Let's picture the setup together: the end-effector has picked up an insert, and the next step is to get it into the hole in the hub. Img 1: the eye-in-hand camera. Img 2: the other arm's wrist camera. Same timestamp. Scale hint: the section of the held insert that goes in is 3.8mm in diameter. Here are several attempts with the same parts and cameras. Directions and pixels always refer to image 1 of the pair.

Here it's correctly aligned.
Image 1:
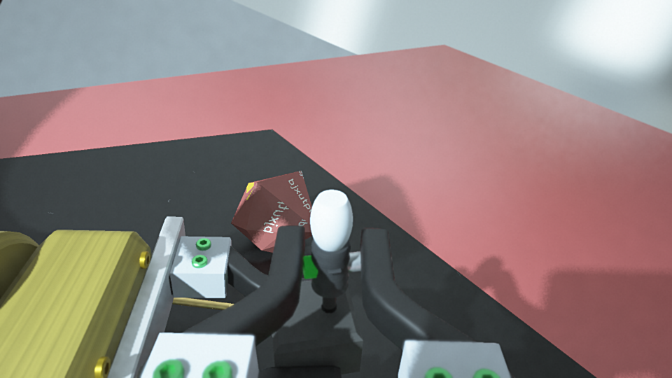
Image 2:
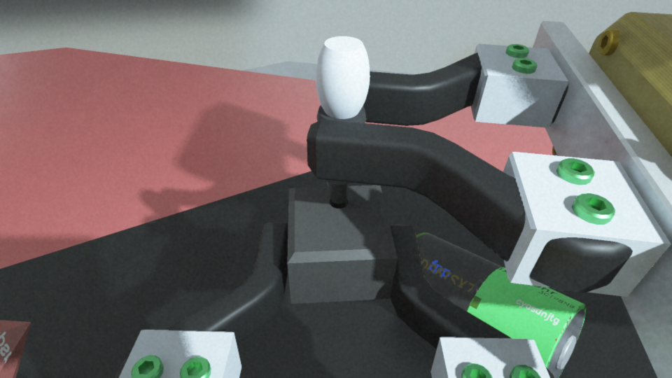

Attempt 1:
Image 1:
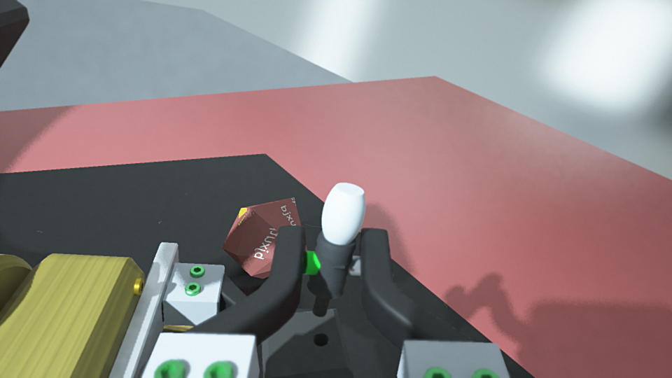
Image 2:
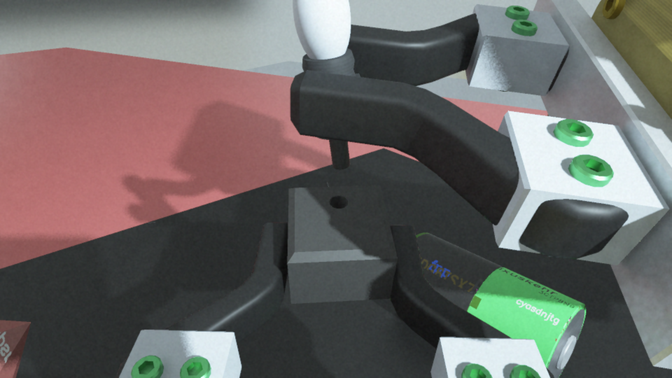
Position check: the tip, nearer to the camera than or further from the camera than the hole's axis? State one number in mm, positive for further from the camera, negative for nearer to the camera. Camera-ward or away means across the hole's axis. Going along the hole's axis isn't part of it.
0

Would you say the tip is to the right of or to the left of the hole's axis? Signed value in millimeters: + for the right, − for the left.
-1

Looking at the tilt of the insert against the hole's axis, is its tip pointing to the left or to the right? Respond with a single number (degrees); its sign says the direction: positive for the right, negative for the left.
-7.4

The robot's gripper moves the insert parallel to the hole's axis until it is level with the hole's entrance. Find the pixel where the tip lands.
[317, 340]

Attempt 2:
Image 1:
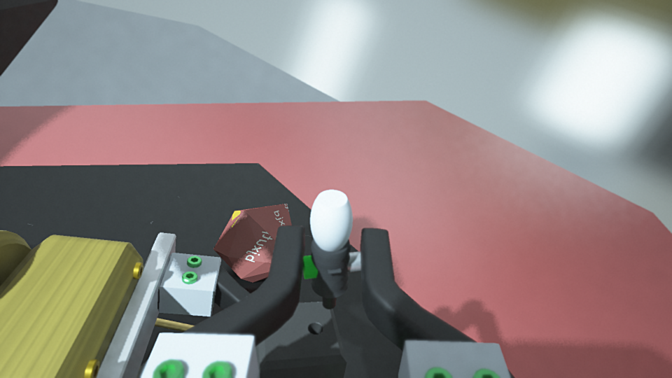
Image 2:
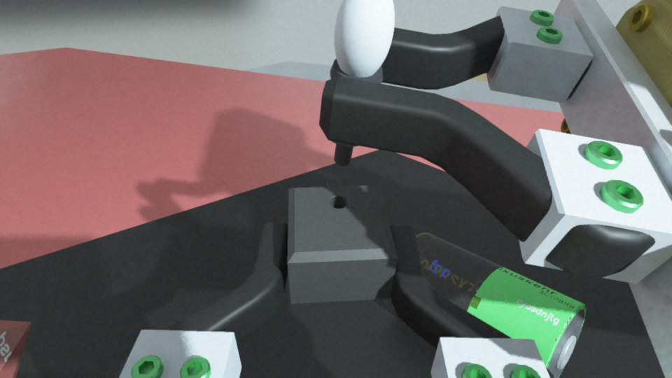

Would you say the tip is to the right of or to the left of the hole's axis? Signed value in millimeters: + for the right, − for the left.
3

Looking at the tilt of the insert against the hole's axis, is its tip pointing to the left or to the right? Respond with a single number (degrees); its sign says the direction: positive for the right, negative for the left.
5.2

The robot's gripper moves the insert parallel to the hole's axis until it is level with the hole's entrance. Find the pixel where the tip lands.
[324, 329]

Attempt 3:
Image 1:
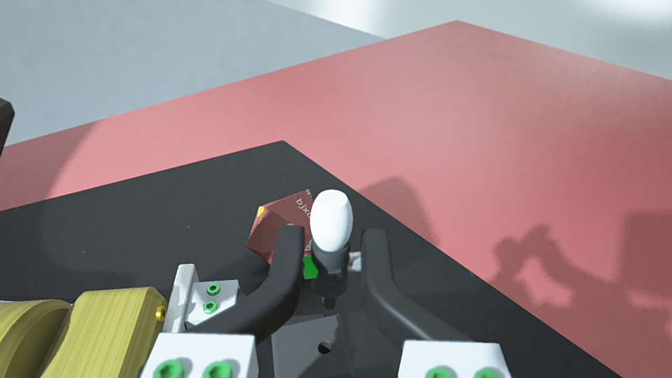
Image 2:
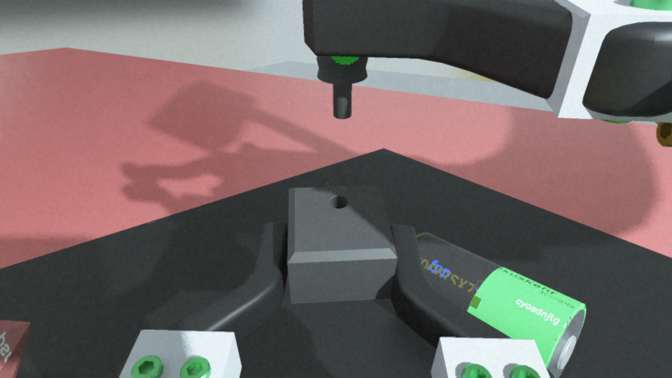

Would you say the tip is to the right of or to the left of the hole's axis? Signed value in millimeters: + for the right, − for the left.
3

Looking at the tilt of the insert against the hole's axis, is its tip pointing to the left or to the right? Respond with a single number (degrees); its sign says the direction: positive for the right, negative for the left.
-6.4

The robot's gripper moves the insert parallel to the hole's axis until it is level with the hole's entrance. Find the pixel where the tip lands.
[335, 346]

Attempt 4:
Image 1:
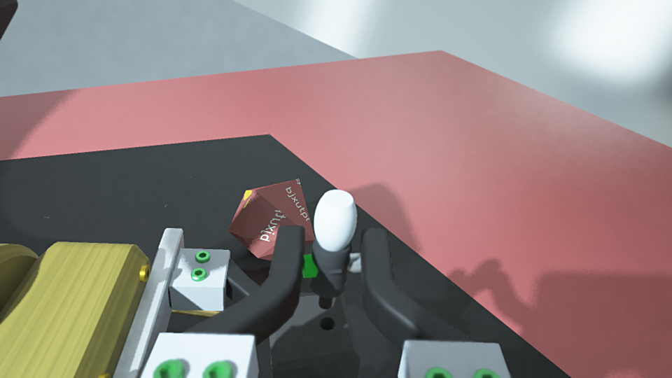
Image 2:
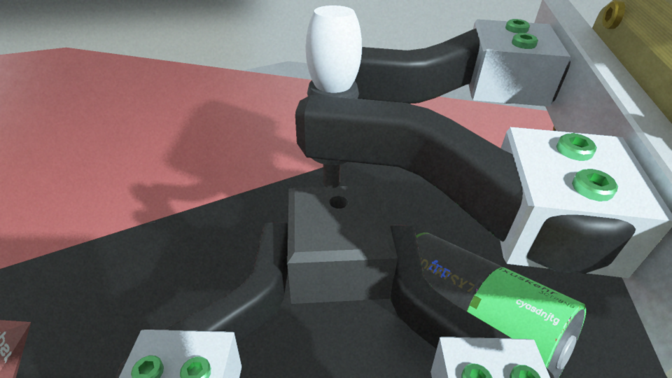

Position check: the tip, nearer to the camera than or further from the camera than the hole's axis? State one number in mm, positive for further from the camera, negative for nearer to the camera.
2

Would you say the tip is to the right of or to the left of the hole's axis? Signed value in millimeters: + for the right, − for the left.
-1

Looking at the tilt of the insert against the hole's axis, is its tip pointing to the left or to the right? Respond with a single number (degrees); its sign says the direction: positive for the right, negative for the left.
-2.3

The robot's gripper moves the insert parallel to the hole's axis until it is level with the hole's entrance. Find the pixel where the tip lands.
[324, 318]
